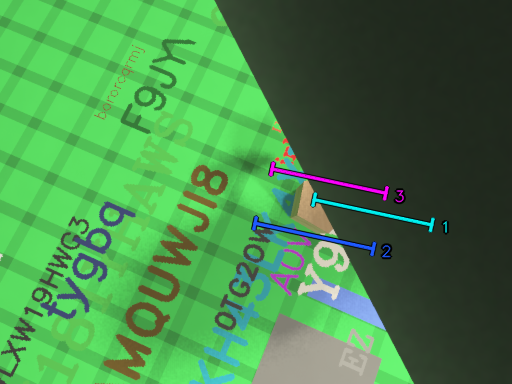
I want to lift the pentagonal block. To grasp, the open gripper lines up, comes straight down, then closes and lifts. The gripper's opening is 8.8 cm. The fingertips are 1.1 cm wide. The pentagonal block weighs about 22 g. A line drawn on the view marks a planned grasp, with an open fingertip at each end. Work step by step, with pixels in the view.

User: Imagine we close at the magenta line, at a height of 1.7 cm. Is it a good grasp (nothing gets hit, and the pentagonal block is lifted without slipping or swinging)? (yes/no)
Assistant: Open fingertips: [272, 168] and [385, 193]
Way in: clear.
The fingers overlap it by 1.9 cm from their tips.
They meet a corner or a slope.
That's too steep for friction to hold.
Answer: no
